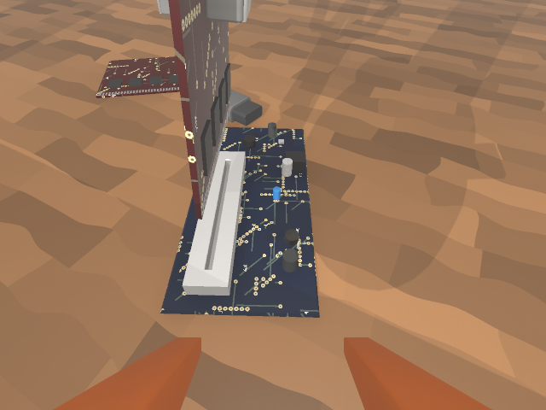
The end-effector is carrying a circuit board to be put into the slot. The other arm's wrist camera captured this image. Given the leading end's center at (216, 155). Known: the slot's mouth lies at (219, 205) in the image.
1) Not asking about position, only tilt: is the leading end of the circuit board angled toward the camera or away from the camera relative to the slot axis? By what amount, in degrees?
toward, 3.9°
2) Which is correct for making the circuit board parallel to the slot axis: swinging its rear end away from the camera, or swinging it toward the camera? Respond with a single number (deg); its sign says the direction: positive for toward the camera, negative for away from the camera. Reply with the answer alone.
3.9
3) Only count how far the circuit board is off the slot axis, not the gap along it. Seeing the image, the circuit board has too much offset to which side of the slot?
The right
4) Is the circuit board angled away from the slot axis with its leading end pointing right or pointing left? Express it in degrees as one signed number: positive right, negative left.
-5.1
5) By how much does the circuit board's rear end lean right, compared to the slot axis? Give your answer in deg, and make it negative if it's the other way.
5.1
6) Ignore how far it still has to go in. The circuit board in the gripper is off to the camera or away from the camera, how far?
To the camera, 6.0 mm.
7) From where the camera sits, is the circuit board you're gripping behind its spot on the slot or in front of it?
In front
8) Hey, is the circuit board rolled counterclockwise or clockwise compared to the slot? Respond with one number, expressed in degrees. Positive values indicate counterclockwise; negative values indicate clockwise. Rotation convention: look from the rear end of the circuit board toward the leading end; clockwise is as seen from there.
0.0
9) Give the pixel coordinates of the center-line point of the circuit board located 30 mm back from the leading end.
(211, 62)
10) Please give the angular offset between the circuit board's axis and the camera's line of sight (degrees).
55.6°
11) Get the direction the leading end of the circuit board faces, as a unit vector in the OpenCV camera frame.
[-0.09, 0.73, 0.68]
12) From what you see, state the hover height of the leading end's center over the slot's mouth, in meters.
0.0323 m
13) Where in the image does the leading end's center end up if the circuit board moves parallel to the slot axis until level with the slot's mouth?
(225, 215)
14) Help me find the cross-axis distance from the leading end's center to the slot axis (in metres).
0.0063 m
